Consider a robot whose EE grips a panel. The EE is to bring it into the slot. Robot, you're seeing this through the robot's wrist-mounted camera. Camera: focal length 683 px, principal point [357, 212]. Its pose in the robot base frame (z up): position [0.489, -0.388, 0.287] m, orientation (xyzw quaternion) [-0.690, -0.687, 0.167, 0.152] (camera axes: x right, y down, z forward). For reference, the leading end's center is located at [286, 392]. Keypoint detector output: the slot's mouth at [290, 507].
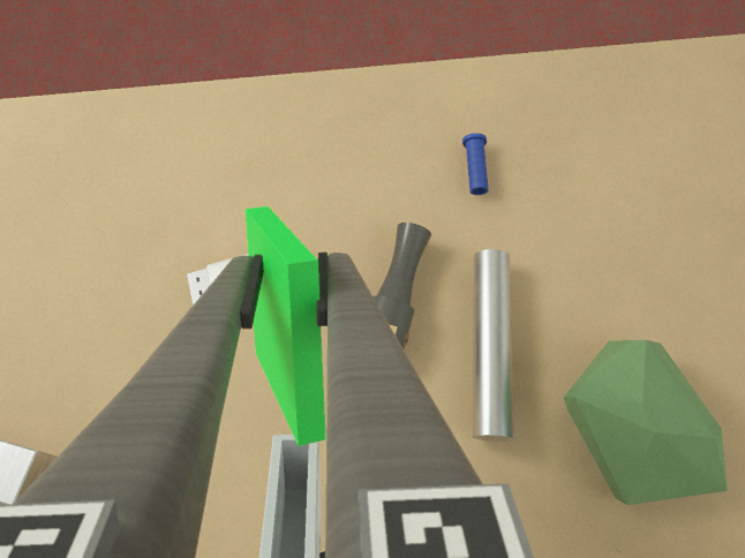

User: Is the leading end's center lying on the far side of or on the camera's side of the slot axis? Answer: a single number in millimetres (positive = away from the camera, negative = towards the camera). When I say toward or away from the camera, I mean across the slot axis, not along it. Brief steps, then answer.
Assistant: Leading end at [286, 392], slot at [290, 507]
Gap along the axis ≈ 18.9 mm
Pushed straight in, it lands at [290, 449]
Its miss has a component of 58.2 px away from the camera
Scale that way ≈ 2.68 px/mm
Offset = 58.2 / 2.68 = 21.7 mm
Answer: 21.7

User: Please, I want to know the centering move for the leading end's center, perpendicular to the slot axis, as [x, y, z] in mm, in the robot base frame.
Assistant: [15.7, 2.5, 14.8]

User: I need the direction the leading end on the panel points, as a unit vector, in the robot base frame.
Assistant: [0.75, 0.01, -0.66]

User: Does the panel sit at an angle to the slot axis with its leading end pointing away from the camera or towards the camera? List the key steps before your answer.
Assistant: If it were straight, the panel would be seen about 55° from end-on
It's seen about 60° from end-on
Its tail end leans 60 - 55 = 5° away from the camera, so its leading end points towards the camera
Answer: Towards

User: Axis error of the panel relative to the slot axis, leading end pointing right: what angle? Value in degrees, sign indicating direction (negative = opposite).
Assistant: 0

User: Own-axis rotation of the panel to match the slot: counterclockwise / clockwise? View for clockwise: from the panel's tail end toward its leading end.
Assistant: Clockwise

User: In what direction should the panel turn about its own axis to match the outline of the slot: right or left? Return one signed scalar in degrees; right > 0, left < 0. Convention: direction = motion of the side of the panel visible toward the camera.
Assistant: -17

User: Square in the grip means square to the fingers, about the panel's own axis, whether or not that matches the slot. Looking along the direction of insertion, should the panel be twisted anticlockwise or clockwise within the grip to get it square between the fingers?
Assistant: clockwise

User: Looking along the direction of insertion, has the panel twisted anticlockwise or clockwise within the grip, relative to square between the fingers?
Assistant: anticlockwise

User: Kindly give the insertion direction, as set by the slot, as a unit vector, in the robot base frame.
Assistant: [0.68, 0.00, -0.73]

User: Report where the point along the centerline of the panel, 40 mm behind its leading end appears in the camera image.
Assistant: [278, 251]

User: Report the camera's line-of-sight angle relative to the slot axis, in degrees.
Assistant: 46°

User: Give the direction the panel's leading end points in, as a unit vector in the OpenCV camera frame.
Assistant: [0.03, 0.96, 0.26]

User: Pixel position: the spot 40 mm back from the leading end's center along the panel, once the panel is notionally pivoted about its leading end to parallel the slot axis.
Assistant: [278, 256]
